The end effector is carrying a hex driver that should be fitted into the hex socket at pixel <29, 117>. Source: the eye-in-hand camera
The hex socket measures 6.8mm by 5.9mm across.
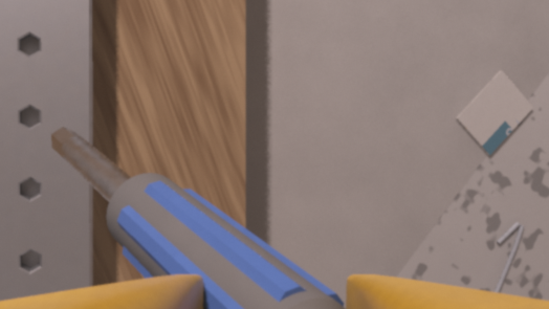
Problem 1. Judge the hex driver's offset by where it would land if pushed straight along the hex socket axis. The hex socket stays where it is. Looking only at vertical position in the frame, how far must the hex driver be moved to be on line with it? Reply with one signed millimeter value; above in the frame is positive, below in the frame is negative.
+3.9 mm

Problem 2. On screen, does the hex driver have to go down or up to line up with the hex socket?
Up

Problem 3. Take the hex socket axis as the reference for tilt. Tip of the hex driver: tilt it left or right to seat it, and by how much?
Right by 17°

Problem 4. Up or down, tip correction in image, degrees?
Down 12°

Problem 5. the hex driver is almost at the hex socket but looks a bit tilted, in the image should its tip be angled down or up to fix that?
its tip should be angled down.

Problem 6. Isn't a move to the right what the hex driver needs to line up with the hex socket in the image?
No
